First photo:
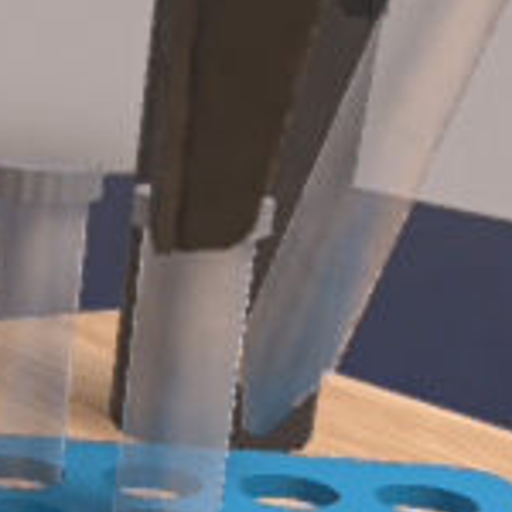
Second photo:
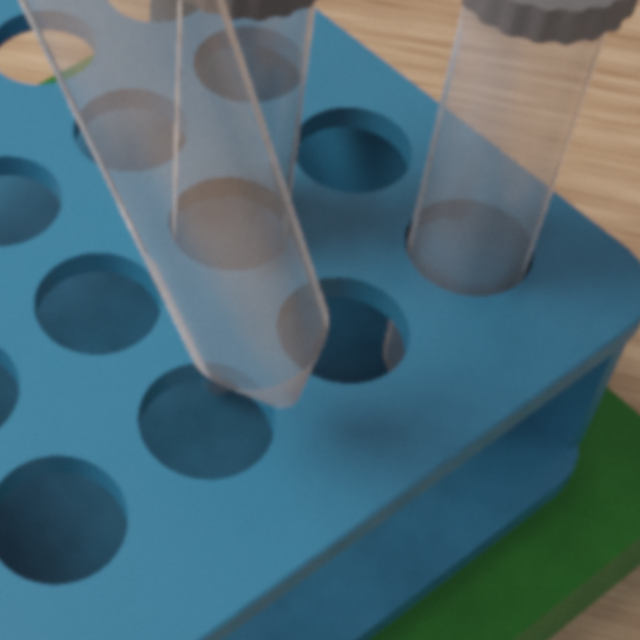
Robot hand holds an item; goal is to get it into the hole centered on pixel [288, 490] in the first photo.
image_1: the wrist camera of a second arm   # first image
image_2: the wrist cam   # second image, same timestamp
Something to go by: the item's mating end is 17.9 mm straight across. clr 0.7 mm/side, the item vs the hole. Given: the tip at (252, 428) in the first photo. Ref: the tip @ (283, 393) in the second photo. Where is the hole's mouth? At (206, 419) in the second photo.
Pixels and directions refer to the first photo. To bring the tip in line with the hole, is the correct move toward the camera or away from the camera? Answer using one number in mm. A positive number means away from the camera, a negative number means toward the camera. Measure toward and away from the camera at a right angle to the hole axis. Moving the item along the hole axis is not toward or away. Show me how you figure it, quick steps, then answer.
The first photo: tip at (252, 428), hole at (288, 490)
The second photo: tip at (283, 393), hole at (206, 419)
Let g be the gap along the axis, d the offset away from the first photo's camera, and s the offset to the right in the first photo
s ≈ -8.1 mm
In the first photo it looks 10.6 mm out along the axis: 0.95 g + 0.3 d = 10.6
In the second photo it looks 4.2 mm out along the axis: 0.53 g - 0.72 d - 0.44 s = 4.2
Solving: g = 9.3 mm, d = 5.9 mm
Final answer: -5.9
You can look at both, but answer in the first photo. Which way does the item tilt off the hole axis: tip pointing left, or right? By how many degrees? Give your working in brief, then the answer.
Tip at (252, 428)
50 mm back along its center line: (364, 181)
If it were straight, that would be at (290, 159)
The difference has a component of 76.3 px right
At about 5.81 px/mm, that's 76.3 / 5.81 = 13.1 mm
Its top leans asin(13.1 / 50) = 15° that way, so its tip points left
Final answer: Left, 15°
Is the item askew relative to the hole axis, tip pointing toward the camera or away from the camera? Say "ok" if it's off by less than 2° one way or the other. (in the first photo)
Away
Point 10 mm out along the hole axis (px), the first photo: (296, 439)
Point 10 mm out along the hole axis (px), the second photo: (208, 379)
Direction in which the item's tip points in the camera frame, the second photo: [0.33, 0.60, 0.73]
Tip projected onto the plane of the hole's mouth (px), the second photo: (278, 430)
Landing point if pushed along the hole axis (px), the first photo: (246, 475)
